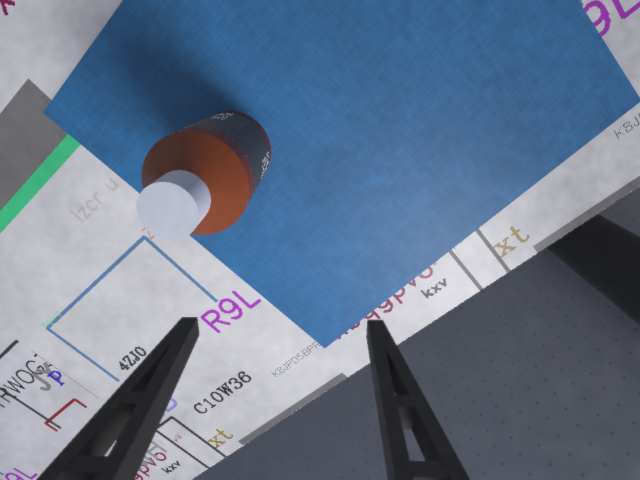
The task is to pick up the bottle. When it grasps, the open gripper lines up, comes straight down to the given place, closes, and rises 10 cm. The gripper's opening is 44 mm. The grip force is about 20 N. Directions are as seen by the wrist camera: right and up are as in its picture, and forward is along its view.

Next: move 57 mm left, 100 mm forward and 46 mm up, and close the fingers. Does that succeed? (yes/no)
yes

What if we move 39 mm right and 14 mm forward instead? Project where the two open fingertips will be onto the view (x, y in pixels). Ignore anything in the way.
(343, 315) and (491, 317)

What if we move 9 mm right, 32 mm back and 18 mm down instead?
(193, 462) and (433, 466)

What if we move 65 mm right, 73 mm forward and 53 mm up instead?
(395, 170) and (494, 171)
